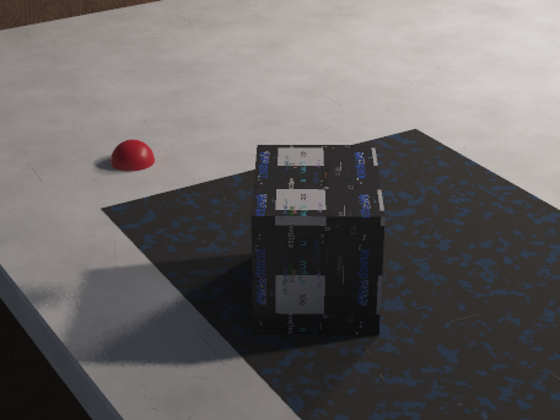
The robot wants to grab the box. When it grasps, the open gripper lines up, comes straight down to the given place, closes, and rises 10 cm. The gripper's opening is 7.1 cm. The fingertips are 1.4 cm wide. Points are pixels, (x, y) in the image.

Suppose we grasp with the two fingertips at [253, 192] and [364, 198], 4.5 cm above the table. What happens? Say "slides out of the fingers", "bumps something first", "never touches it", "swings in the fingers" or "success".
bumps something first
